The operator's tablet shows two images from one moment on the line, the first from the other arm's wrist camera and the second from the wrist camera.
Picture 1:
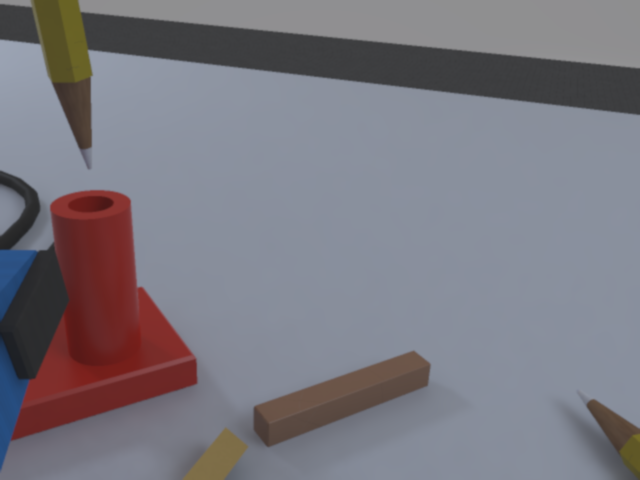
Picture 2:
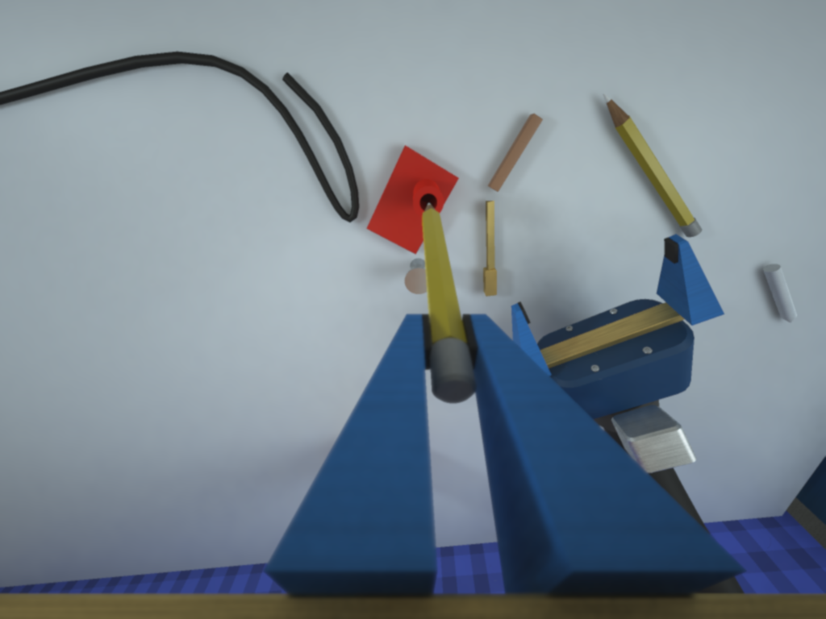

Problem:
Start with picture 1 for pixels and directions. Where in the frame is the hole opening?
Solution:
(91, 203)
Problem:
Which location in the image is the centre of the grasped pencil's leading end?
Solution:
(90, 168)
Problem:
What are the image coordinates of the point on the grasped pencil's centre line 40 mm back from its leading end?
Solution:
(55, 4)
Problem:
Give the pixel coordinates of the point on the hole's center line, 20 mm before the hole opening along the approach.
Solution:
(83, 127)
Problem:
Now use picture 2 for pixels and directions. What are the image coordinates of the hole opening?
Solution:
(428, 202)
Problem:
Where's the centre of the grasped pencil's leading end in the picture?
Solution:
(428, 203)
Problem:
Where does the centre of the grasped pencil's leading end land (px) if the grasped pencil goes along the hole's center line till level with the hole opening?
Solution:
(428, 201)
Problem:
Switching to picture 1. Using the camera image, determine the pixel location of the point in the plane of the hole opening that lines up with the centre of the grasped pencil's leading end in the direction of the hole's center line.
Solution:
(93, 202)
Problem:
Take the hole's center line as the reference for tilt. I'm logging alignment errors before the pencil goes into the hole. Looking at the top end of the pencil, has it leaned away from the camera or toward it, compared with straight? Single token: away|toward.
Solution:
toward
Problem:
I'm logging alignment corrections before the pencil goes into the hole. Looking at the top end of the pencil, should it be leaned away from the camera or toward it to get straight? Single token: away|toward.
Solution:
away
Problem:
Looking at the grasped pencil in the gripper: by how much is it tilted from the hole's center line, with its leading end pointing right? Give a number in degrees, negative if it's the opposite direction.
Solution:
6
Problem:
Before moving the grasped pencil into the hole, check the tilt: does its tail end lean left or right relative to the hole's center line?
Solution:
left
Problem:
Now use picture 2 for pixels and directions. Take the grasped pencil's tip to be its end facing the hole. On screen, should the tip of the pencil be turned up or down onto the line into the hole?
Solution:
down
